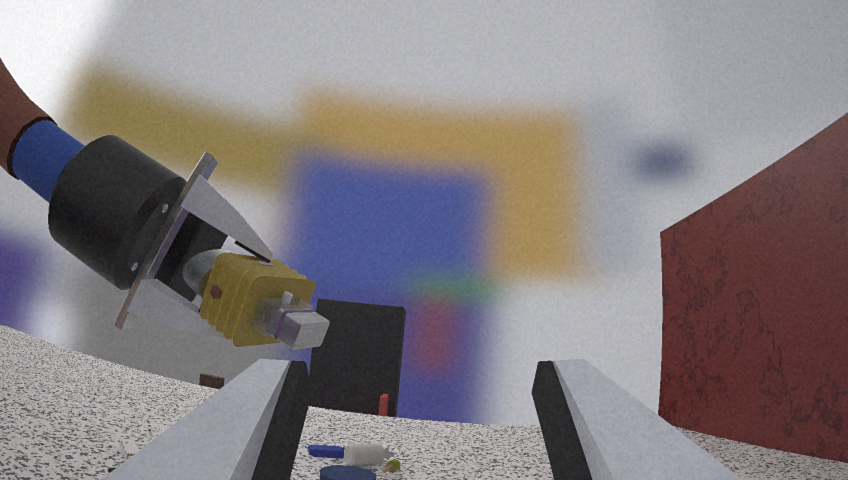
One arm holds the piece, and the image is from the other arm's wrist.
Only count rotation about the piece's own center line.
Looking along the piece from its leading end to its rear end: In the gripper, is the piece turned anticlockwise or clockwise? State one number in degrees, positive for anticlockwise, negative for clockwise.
13

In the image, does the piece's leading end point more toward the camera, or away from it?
Toward

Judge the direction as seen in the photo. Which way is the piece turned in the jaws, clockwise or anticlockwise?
Anticlockwise

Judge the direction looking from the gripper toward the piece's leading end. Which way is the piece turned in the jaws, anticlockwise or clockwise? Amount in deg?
Clockwise, 13 degrees
